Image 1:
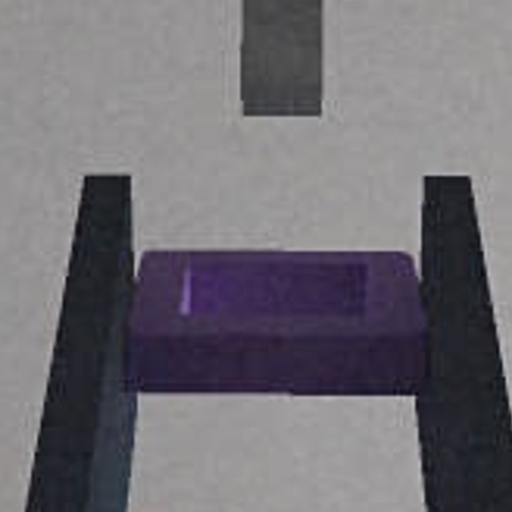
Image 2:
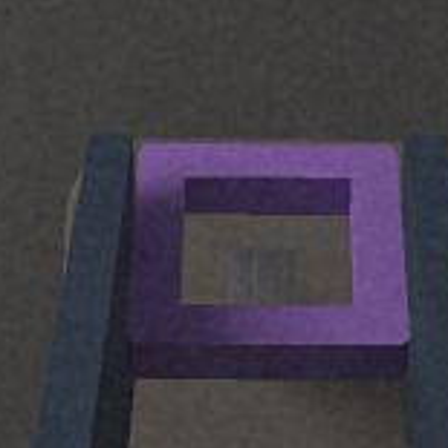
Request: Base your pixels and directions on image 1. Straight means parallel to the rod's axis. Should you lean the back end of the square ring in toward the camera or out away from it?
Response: toward
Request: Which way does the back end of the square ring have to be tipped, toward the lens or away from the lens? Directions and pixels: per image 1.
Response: Toward the lens
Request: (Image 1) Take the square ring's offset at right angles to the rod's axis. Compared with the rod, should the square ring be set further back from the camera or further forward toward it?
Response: Further back
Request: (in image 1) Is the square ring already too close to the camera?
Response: Yes
